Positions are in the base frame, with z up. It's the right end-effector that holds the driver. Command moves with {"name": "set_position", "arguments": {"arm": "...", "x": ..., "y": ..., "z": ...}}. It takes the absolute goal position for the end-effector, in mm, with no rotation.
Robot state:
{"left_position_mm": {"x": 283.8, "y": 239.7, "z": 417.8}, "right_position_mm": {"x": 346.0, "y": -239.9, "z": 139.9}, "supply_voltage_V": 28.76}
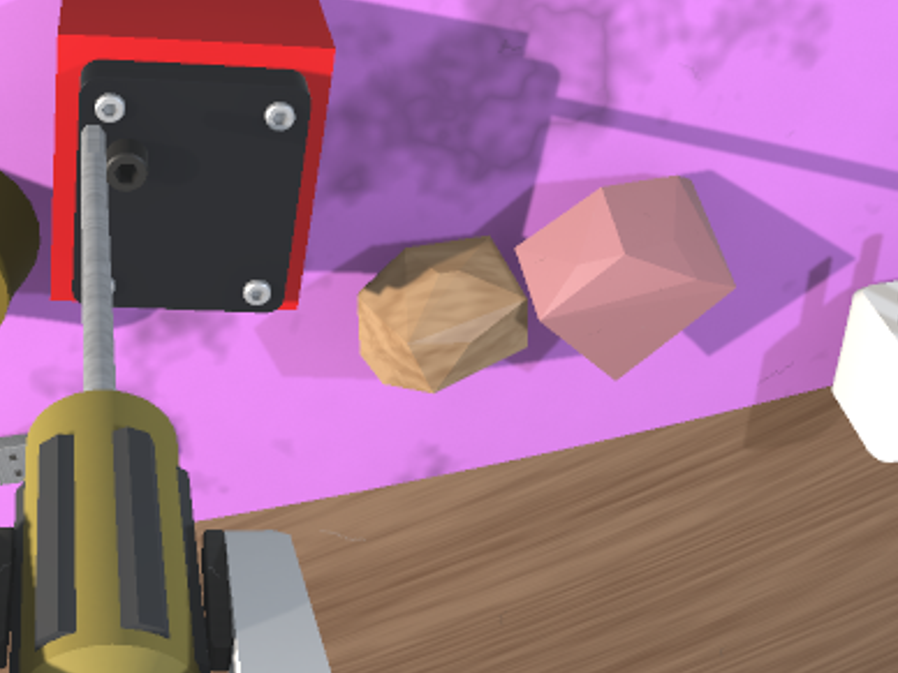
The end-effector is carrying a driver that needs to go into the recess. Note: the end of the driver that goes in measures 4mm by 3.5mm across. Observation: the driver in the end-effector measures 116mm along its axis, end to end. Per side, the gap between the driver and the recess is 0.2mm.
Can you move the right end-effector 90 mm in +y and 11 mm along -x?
{"name": "set_position", "arguments": {"arm": "right", "x": 335.0, "y": -149.9, "z": 139.9}}
